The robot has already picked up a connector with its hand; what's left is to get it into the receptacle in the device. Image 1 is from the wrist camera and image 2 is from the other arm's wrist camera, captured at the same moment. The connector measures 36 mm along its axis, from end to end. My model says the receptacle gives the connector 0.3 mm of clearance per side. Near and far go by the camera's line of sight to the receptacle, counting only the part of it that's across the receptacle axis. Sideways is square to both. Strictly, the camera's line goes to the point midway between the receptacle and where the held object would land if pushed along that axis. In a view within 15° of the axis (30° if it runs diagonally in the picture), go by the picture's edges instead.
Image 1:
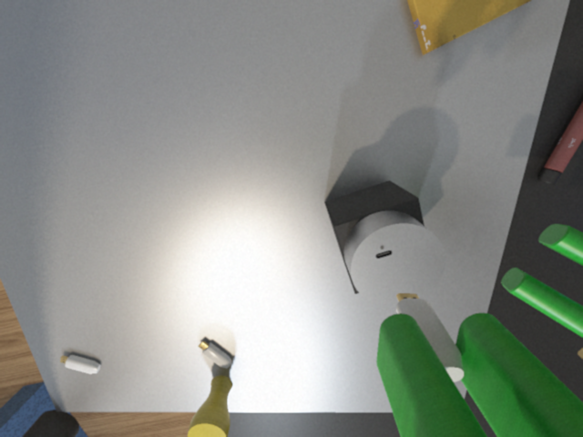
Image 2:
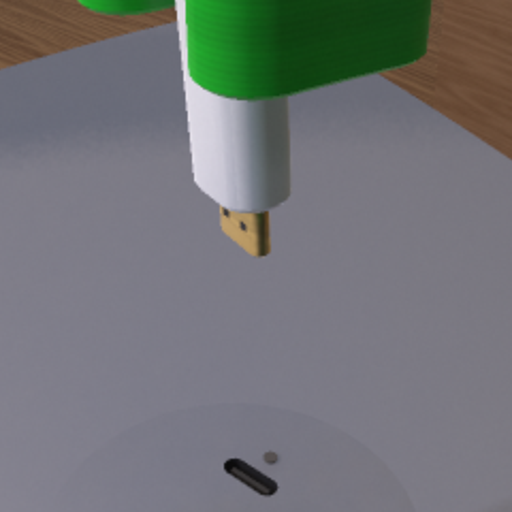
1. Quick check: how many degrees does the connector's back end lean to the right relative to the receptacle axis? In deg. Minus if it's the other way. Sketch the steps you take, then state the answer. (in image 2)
Leading end at (245, 240)
10 mm back along its center line: (240, 163)
If it were straight, that would be at (245, 165)
The difference has a component of 4.8 px to the left
At about 9.4 px/mm, that's 4.8 / 9.4 = 0.5 mm
Its back end leans asin(0.5 / 10) = 3° that way, so its leading end points to the right
So: -3
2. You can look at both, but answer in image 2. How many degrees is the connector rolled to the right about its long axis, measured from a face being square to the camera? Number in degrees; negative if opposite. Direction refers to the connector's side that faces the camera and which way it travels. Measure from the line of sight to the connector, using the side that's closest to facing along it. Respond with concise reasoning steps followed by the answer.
Across its leading end, its midline runs from (236, 244) to (255, 237)
Square to the camera, that would run from (234, 241) to (256, 240)
So it's rolled about 30° to the right
So: 30
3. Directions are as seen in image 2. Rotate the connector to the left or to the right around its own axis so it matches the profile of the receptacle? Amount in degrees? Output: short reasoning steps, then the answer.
Across its leading end, its midline runs from (236, 244) to (255, 237)
Matched to the receptacle, that would run from (238, 245) to (252, 235)
So it's rolled about 18° to the left
So: 18° right
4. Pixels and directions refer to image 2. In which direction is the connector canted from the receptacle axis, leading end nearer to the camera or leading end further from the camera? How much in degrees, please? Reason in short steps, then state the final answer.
Leading end at (245, 240)
10 mm back along its center line: (240, 163)
If it were straight, that would be at (245, 165)
The difference has a component of 2.0 px further from the camera
At about 4.77 px/mm, that's 2.0 / 4.77 = 0.4 mm
Its back end leans asin(0.4 / 10) = 2° that way, so its leading end points nearer to the camera
So: 2° nearer
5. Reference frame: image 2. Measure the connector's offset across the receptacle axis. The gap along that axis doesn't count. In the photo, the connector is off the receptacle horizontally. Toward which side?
The left side
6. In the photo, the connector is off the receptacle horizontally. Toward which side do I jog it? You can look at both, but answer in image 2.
The right side
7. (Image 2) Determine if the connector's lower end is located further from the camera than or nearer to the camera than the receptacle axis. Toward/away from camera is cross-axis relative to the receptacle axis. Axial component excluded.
further
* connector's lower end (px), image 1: (406, 295)
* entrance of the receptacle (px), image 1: (383, 254)
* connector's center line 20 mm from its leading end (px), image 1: (425, 332)
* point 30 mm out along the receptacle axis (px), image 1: (405, 286)
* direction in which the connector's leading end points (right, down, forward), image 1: [0.07, -0.35, 0.93]
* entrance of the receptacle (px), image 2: (250, 476)
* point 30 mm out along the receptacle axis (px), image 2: (251, 309)
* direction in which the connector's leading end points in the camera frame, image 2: [0.09, 0.69, 0.72]
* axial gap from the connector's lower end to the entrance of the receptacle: 38.0 mm
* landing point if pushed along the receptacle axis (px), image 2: (246, 462)
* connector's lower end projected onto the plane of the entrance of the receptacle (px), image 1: (379, 253)
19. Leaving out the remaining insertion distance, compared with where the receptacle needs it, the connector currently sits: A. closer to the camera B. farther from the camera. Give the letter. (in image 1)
A
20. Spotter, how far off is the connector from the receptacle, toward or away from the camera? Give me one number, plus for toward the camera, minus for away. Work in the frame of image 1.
+2.1 mm
